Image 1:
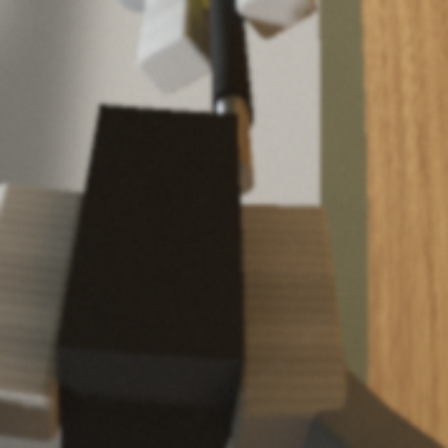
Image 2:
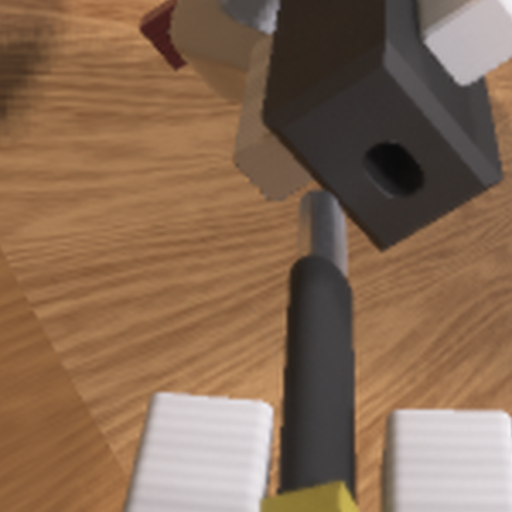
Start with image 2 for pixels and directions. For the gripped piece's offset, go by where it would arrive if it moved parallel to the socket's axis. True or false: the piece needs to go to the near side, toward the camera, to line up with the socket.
True
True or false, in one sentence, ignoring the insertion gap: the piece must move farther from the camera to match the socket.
False, it must not move farther from the camera.
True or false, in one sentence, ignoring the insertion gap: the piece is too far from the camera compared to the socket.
True, it is too far from the camera.
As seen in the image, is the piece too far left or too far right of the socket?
Too far left
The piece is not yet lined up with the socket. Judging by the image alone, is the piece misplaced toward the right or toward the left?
Toward the left
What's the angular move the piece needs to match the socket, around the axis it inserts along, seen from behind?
16.2 degrees counterclockwise
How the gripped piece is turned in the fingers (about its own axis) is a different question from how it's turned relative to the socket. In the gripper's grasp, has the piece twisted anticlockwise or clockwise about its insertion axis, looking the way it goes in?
Anticlockwise
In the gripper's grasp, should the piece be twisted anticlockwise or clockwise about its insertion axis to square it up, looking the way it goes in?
Clockwise
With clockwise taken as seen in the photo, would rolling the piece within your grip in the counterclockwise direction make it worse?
Yes
